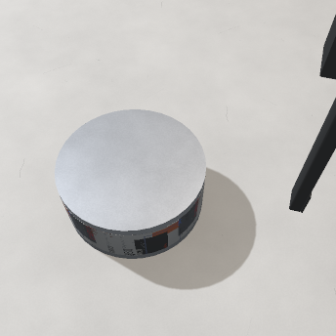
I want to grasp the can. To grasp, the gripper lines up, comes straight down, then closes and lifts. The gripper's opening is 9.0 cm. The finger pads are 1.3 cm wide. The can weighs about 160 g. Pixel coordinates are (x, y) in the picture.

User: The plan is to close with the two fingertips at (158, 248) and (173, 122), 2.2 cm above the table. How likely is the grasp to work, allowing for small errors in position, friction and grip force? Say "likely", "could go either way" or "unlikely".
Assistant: likely
